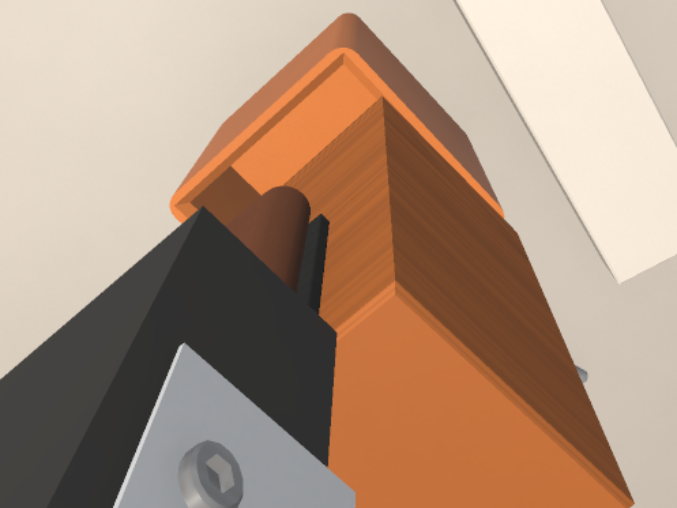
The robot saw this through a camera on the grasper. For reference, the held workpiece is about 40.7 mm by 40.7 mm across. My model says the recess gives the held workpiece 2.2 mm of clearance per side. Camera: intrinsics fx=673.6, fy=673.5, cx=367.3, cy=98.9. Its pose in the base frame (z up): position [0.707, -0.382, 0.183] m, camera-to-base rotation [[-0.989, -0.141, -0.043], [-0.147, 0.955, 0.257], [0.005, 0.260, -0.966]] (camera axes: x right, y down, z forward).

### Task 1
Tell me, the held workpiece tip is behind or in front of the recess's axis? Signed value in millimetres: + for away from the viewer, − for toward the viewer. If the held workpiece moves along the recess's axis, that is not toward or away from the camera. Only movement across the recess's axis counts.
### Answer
1
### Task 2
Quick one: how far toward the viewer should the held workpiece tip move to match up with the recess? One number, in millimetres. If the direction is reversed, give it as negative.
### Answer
1
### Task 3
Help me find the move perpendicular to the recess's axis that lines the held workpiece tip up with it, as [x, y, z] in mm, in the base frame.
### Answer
[8.5, -0.1, 0.0]
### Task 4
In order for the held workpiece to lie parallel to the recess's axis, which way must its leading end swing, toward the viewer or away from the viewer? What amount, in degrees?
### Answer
away, 2°
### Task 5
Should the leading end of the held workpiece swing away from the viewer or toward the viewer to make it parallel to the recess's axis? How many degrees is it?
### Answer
away, 2°
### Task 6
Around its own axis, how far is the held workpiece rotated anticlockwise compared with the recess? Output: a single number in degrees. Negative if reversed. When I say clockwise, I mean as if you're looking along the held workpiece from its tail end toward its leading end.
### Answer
1
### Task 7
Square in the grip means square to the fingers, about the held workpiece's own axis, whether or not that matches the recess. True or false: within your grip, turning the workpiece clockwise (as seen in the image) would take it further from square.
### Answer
False
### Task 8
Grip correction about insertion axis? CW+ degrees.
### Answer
+2°
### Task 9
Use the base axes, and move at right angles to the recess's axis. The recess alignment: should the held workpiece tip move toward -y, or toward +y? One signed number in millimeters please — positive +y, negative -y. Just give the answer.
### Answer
0
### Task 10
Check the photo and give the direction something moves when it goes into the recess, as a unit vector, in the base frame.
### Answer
[0.00, 0.00, -1.00]
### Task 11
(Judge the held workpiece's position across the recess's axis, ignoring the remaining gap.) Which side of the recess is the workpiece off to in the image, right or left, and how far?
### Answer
Right, 8 mm
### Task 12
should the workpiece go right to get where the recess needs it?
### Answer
no
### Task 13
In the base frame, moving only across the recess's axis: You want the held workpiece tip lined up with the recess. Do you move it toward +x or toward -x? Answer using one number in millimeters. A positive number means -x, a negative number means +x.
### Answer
-9
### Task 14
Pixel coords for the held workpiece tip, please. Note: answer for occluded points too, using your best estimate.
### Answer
[377, 227]
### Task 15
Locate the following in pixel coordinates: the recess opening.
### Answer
[337, 212]
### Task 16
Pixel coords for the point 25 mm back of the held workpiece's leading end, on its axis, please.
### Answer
[379, 297]
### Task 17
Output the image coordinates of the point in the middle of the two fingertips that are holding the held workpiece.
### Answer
[379, 344]
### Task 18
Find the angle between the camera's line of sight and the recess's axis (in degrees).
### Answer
25°
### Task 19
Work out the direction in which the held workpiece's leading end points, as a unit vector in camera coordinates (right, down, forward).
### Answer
[0.00, -0.30, 0.95]
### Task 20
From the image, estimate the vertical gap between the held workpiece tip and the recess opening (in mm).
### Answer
5 mm
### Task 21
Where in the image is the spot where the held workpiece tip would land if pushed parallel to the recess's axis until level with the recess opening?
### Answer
[377, 217]
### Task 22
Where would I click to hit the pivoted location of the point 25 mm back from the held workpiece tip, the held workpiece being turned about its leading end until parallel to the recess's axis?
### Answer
[380, 292]
